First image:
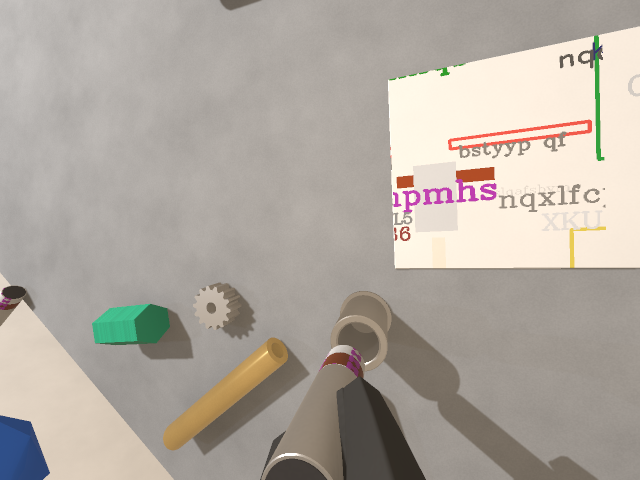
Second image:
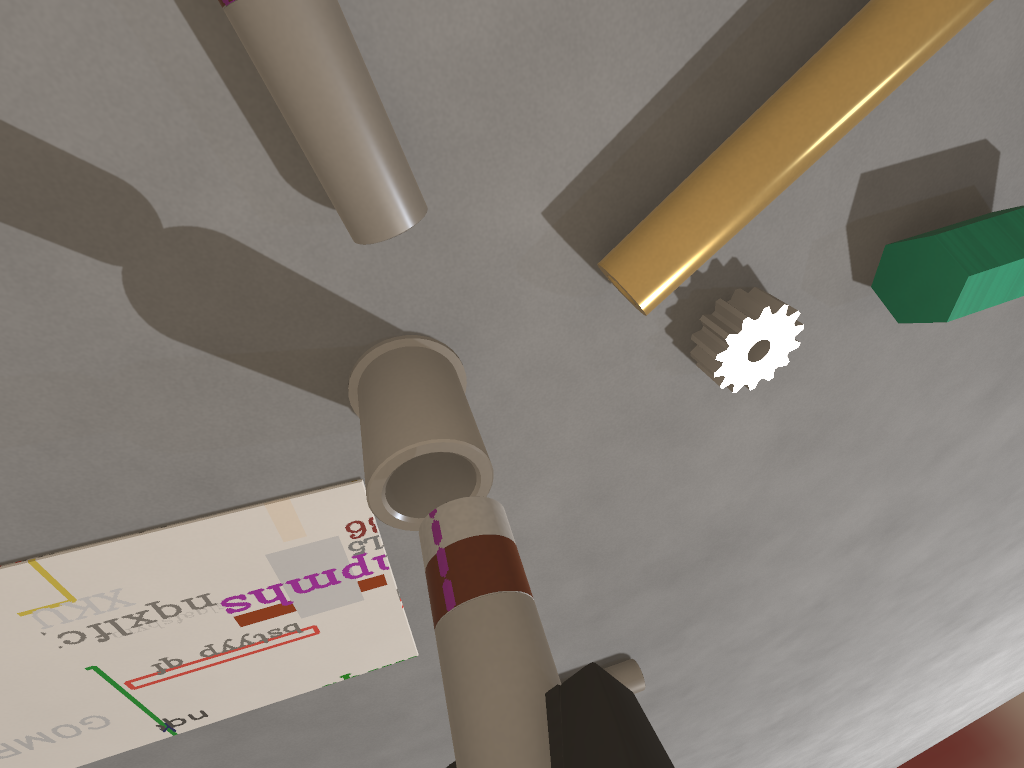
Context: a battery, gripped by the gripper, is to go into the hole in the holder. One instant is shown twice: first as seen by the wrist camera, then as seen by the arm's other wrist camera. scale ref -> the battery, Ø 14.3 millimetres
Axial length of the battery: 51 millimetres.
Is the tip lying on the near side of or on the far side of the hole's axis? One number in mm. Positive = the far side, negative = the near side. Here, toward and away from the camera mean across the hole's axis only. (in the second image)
-3
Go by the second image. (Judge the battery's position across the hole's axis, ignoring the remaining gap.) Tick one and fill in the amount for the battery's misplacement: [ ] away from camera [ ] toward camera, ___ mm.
Toward camera, 3 mm
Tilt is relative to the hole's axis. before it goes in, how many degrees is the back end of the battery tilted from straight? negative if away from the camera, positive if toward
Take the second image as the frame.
-5°
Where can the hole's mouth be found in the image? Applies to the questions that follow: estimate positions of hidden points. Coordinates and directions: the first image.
(357, 343)
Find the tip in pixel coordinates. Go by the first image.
(345, 364)
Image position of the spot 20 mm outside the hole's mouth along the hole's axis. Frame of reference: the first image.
(350, 371)
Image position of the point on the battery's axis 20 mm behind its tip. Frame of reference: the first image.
(334, 395)
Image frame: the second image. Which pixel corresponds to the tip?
(462, 522)
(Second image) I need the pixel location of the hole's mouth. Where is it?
(432, 489)
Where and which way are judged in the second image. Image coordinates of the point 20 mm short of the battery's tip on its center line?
(493, 648)
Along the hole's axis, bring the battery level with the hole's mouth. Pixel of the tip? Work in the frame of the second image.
(449, 474)
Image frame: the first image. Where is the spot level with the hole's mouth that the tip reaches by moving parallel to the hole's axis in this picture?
(349, 349)
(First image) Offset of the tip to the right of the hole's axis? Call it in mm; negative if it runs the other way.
-2
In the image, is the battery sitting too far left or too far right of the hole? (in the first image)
Left
